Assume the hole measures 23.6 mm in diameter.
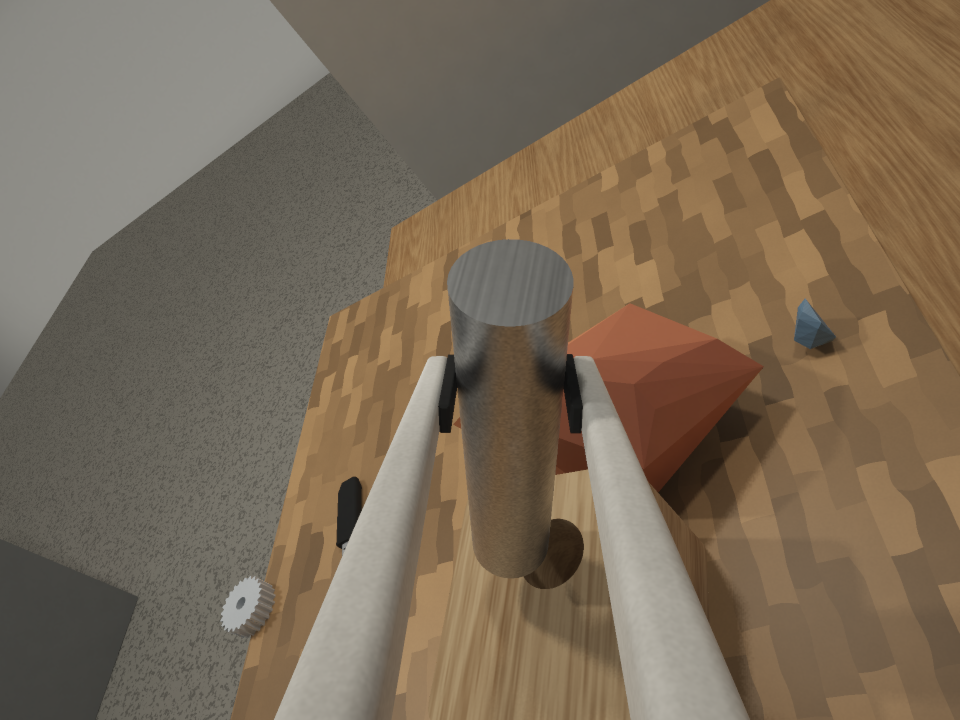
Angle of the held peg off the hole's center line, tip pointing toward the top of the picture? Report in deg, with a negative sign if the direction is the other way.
-21
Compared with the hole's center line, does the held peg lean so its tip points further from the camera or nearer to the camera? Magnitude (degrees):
further, 25°
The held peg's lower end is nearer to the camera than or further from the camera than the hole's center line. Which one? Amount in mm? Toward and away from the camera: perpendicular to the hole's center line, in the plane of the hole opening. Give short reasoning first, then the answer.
Tip at [510, 541], hole at [550, 552]
Gap along the axis ≈ 17.7 mm
Pushed straight in, it lands at [539, 564]
Its miss has a component of 2.2 px further from the camera
Scale that way ≈ 2.53 px/mm
Offset = 2.2 / 2.53 = 0.9 mm
Answer: further, 0.9 mm
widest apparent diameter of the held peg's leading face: 76 px
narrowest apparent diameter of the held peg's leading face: 70 px
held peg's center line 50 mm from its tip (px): [510, 452]
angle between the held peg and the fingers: 66°
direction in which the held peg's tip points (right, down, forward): [0.03, 0.64, 0.76]
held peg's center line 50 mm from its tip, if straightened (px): [408, 463]
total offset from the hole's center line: 5.1 mm
